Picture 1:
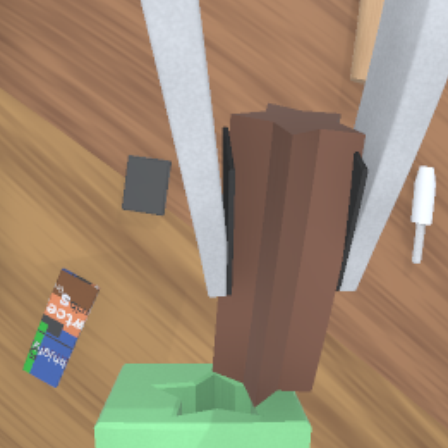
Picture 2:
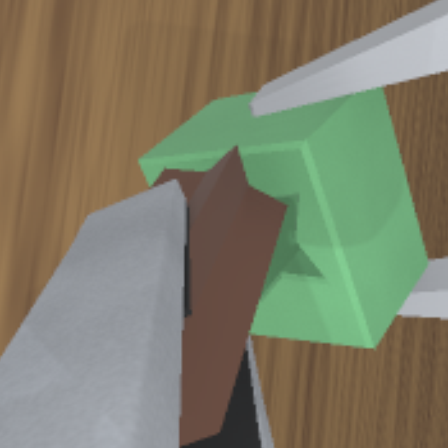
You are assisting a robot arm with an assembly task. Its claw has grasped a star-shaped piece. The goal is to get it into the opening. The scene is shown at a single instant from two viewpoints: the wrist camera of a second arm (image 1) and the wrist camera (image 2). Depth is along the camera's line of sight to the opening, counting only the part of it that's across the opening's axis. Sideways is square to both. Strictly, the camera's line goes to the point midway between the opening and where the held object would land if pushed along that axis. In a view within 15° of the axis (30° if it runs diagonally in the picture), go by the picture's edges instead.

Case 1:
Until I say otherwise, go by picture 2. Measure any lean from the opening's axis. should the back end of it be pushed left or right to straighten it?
left
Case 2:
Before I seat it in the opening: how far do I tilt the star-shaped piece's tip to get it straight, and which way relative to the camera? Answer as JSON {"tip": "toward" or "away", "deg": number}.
{"tip": "toward", "deg": 21}
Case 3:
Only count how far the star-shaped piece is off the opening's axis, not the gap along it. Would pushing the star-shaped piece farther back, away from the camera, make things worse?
No
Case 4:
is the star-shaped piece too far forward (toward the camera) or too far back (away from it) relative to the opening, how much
too far forward, 7.7 mm
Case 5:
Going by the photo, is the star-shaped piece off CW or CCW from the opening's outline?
It's off 21° CCW.
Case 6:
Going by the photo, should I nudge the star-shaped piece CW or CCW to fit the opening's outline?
Nudge it 21° CW.
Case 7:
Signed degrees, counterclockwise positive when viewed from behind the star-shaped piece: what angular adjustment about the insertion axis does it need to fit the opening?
-21
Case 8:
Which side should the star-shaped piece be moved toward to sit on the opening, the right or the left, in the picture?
right
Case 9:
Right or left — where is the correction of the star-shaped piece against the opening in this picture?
Right
